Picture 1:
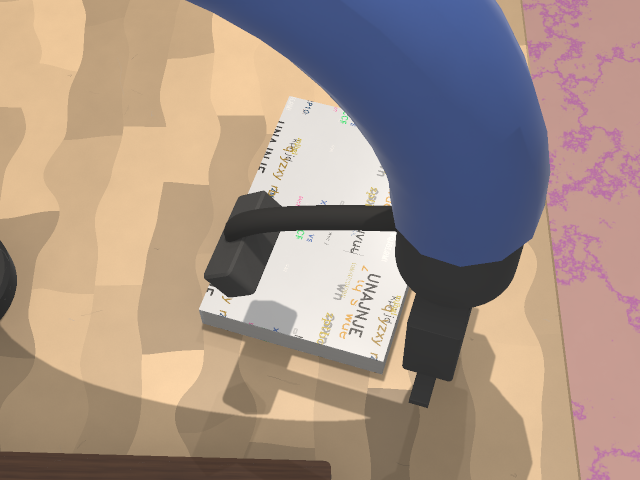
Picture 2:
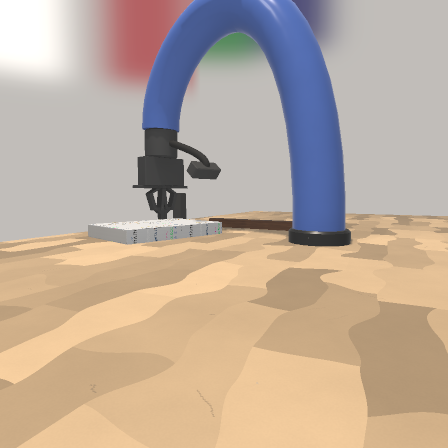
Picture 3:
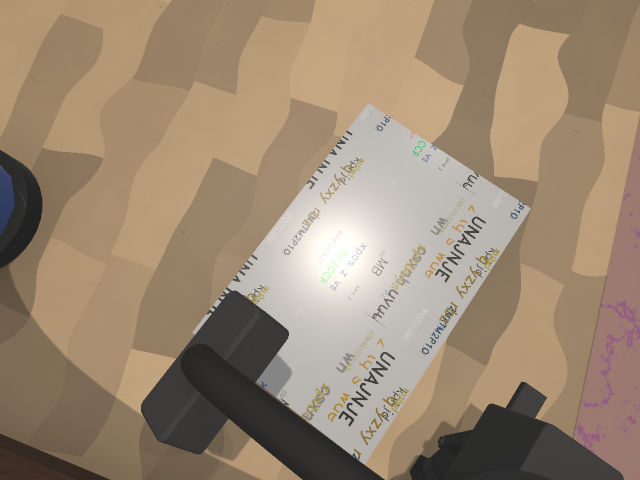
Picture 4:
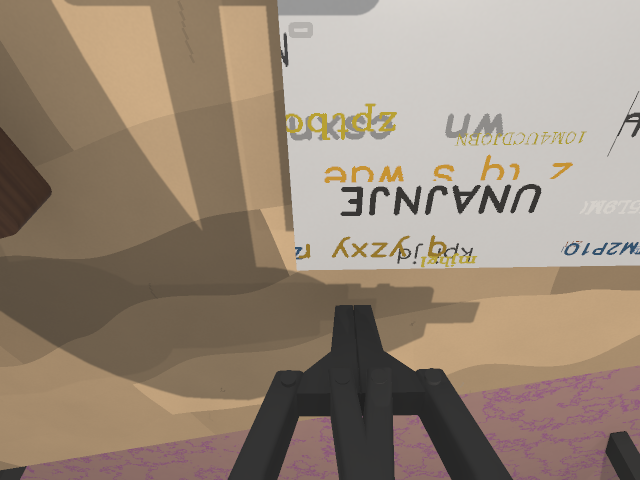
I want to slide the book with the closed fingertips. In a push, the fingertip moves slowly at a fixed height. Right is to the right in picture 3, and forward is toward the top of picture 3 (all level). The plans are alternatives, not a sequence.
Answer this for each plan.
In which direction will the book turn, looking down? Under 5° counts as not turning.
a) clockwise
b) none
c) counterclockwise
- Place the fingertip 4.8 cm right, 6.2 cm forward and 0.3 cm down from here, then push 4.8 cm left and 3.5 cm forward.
b
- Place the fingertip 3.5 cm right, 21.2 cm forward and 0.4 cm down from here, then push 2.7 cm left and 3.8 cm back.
b
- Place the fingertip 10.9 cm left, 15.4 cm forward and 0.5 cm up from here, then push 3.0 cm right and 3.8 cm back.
c
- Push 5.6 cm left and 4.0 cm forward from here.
a
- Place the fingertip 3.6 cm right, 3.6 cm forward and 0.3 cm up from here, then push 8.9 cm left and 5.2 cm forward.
a
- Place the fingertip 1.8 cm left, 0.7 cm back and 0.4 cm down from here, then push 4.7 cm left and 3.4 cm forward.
a
